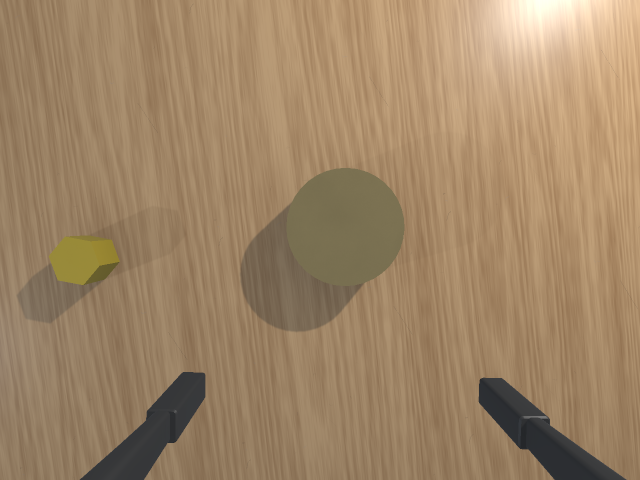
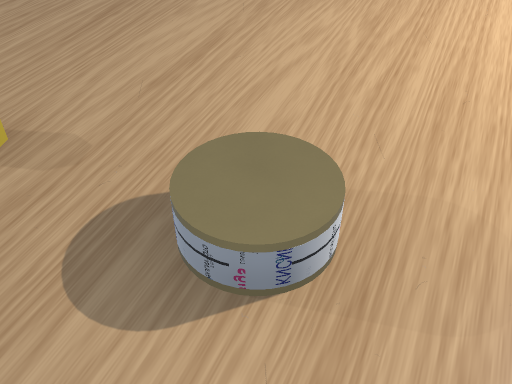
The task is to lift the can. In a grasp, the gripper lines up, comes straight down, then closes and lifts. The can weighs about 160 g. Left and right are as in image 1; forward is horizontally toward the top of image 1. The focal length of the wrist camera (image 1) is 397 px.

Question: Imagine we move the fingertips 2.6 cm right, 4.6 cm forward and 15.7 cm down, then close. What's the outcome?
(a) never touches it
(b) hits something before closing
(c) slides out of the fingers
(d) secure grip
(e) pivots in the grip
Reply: b

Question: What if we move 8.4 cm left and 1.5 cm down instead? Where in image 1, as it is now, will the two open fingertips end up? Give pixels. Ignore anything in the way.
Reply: (9, 370) and (257, 375)

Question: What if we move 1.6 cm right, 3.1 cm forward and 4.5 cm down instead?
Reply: (264, 283) and (474, 287)

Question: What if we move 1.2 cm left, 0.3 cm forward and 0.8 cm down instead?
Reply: (179, 370) and (438, 375)

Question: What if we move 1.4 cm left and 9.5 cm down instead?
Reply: (227, 321) and (392, 325)

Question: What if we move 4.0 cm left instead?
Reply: (97, 385) and (370, 390)

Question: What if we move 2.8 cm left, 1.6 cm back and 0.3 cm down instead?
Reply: (134, 423) and (401, 428)

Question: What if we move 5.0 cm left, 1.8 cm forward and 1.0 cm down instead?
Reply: (85, 330) and (342, 335)
